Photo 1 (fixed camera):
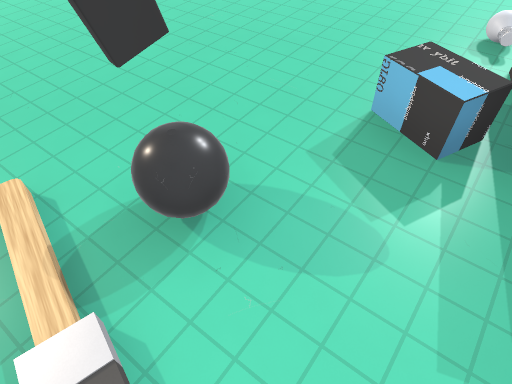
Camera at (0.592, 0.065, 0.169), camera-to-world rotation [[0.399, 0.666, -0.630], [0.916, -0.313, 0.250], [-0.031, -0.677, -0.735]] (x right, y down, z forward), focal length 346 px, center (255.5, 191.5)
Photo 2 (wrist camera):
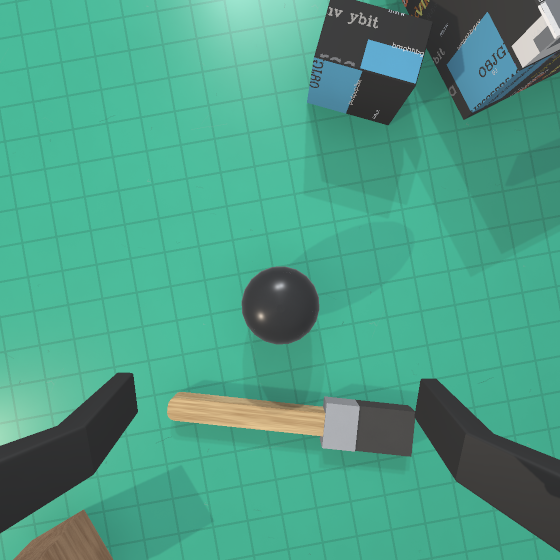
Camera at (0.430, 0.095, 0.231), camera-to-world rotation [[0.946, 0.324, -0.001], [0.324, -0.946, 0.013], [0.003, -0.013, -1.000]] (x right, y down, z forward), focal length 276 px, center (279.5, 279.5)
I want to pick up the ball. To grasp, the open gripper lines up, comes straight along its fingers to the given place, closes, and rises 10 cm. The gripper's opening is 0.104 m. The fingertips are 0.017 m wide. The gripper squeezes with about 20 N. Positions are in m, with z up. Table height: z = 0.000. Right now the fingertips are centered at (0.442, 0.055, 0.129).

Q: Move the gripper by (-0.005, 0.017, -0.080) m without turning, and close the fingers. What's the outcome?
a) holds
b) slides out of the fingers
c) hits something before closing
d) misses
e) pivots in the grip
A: b

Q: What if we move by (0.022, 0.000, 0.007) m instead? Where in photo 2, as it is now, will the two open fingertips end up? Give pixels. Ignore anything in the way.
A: (185, 421) and (486, 427)

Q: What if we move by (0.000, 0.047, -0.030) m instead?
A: (201, 274) and (417, 278)

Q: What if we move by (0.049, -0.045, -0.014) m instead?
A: (228, 520) and (476, 525)

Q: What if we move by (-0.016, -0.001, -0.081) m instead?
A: (175, 337) and (332, 340)
